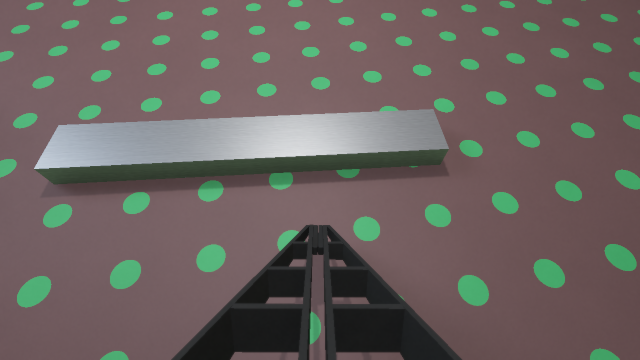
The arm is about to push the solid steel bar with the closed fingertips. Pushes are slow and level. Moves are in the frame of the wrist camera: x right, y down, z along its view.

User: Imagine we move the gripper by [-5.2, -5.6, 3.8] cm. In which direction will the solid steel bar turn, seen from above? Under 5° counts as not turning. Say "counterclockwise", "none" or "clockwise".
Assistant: none
